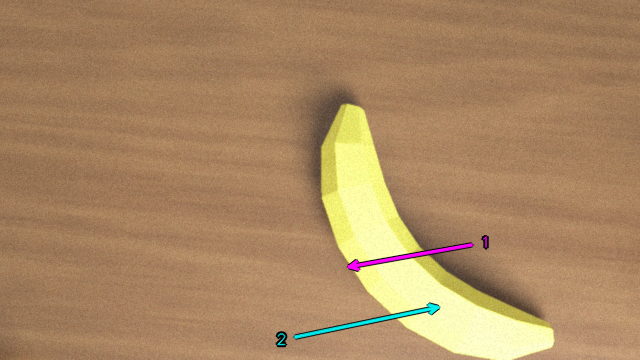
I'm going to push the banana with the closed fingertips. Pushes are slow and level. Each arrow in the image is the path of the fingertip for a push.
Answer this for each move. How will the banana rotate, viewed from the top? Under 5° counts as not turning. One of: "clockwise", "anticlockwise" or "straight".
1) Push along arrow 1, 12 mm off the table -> clockwise
